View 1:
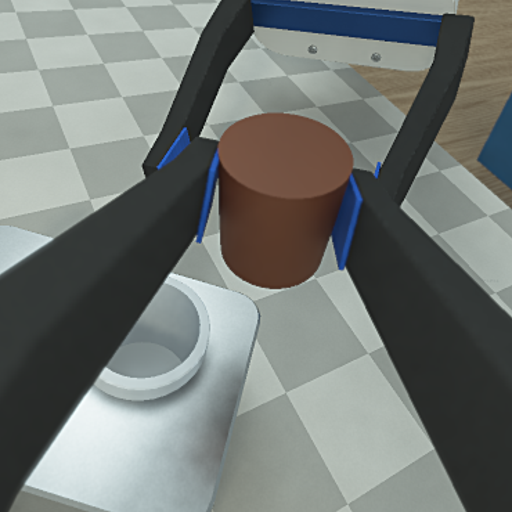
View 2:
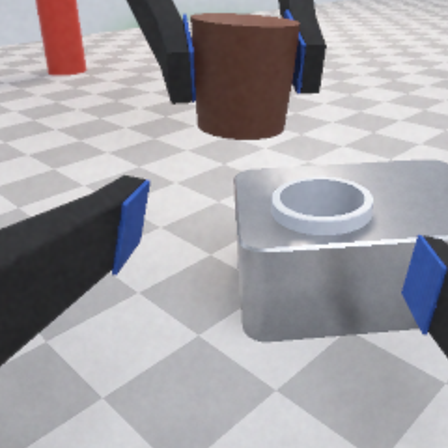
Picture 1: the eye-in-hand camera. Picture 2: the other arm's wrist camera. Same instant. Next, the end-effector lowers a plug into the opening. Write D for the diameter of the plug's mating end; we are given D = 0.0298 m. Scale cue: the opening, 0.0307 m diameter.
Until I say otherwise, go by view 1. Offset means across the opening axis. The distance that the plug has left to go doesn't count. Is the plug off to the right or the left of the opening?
It's off to the right.

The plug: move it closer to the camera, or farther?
Closer

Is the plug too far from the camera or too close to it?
Too far from the camera, by 8 mm.

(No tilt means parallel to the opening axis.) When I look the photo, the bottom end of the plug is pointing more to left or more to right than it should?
right
